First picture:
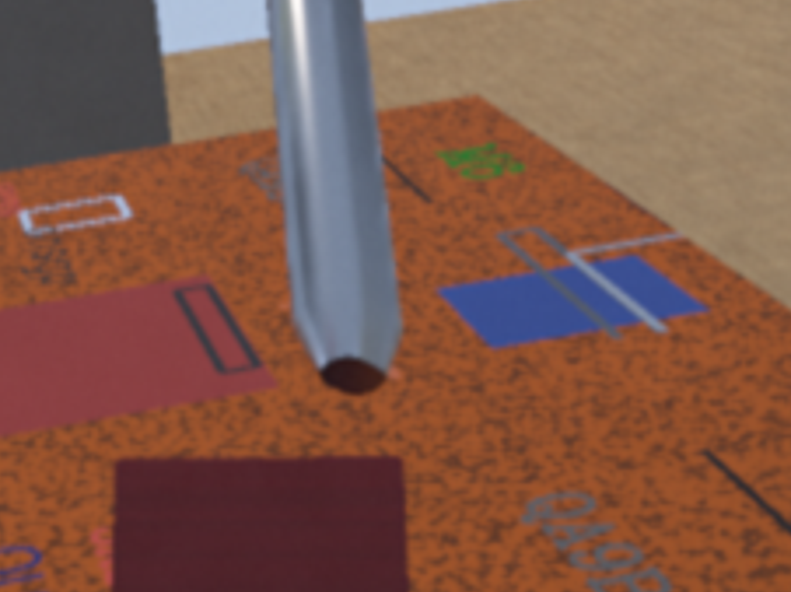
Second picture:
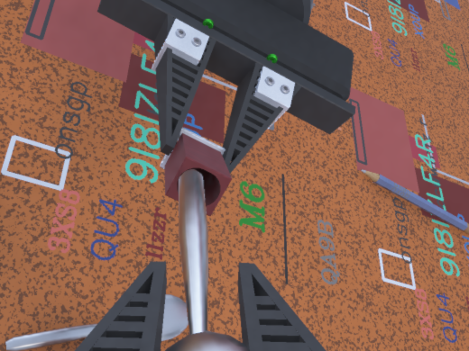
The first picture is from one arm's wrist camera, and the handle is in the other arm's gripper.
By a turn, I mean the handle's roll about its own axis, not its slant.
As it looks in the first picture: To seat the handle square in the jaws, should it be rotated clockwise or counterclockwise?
counterclockwise

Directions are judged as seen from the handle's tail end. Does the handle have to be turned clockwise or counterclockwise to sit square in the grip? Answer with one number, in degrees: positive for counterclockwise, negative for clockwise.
-15.2

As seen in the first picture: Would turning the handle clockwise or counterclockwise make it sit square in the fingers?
counterclockwise

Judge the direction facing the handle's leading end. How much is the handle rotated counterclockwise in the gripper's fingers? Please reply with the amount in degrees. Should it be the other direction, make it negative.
-15.2
